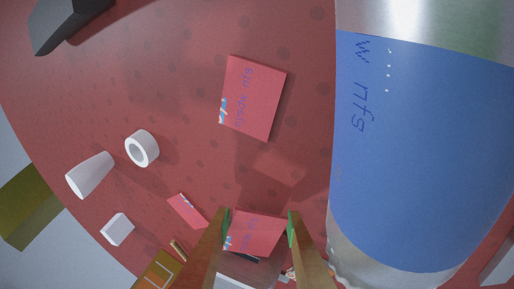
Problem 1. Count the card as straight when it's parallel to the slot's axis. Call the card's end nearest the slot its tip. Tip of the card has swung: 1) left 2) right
1

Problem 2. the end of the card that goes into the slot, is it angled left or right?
left

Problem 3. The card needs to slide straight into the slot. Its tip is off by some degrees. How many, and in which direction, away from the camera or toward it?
4.4 degrees, toward the camera.

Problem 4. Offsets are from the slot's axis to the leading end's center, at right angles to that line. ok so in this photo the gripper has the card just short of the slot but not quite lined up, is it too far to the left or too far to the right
too far to the right

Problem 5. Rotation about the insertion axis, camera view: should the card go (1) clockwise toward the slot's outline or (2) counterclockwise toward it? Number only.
1

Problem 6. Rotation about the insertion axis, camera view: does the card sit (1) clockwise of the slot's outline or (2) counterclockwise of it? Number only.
2

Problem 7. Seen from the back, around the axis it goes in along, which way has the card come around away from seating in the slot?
Counterclockwise

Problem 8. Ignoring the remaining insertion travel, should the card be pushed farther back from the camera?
Yes.

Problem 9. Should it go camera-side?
No.
